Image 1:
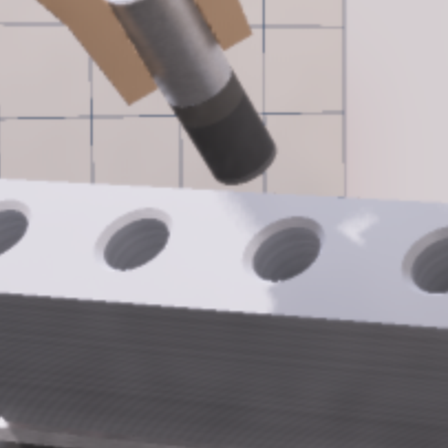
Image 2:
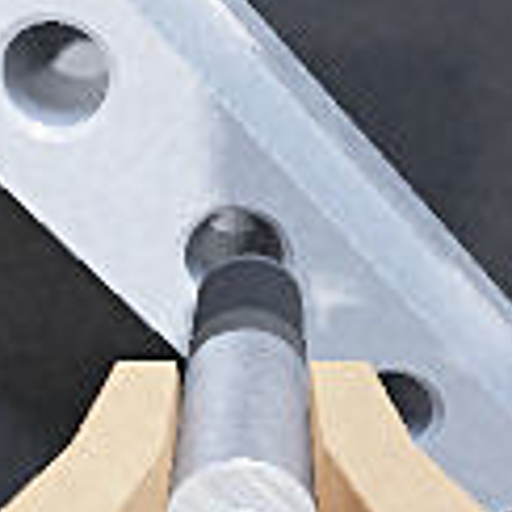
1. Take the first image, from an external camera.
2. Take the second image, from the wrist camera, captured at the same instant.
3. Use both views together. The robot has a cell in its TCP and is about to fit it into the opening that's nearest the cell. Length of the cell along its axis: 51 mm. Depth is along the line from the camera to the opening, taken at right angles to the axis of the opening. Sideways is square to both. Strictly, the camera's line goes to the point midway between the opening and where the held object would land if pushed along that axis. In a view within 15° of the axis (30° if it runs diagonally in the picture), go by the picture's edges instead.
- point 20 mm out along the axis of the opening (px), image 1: (247, 185)
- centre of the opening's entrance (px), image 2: (233, 261)
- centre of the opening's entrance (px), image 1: (283, 249)
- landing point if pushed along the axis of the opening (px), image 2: (248, 236)

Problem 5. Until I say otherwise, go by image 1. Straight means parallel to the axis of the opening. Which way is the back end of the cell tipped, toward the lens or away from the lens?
Away from the lens

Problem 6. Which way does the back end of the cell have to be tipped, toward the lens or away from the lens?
Toward the lens
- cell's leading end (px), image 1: (245, 161)

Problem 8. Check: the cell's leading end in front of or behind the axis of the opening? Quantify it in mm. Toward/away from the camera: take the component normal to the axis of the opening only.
4.3 mm behind

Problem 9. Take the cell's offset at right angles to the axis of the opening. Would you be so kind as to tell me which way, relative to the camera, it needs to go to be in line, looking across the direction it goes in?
Toward the camera
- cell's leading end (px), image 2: (249, 302)
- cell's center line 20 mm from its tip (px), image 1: (203, 91)

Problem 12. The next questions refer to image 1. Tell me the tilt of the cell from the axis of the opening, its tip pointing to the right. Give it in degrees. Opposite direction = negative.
1

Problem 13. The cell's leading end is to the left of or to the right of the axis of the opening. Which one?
right
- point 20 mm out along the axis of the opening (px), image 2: (232, 321)
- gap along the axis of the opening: 22.5 mm
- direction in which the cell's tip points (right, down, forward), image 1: [0.27, 0.67, 0.69]
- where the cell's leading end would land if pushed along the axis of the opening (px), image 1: (285, 233)
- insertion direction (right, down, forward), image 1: [0.23, 0.66, 0.71]
